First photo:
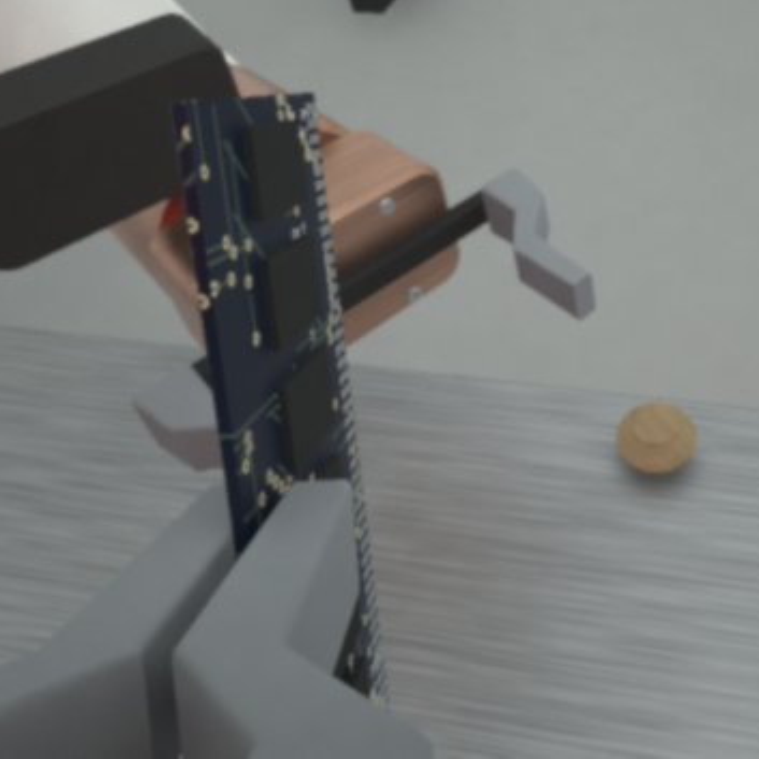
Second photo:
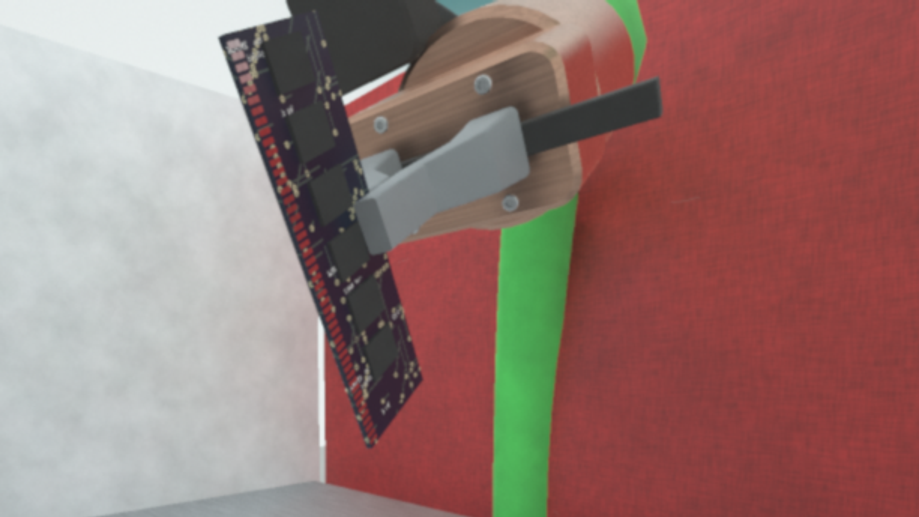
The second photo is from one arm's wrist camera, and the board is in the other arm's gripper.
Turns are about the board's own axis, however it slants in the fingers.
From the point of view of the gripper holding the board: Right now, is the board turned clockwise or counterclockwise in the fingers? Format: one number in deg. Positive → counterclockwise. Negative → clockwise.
3
